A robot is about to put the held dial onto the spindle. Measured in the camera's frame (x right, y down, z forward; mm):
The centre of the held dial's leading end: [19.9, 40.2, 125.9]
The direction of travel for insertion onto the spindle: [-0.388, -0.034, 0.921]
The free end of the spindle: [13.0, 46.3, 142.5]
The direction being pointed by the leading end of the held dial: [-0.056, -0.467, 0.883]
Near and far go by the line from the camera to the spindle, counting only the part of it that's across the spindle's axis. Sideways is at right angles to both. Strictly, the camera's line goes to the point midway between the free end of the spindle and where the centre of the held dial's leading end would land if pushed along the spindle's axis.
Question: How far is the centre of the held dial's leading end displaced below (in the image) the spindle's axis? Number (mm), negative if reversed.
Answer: -5
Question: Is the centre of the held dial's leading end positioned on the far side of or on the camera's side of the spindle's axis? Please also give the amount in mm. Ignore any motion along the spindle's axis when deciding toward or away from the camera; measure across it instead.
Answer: 4 mm to the camera's side
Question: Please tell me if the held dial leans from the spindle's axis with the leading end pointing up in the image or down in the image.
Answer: up
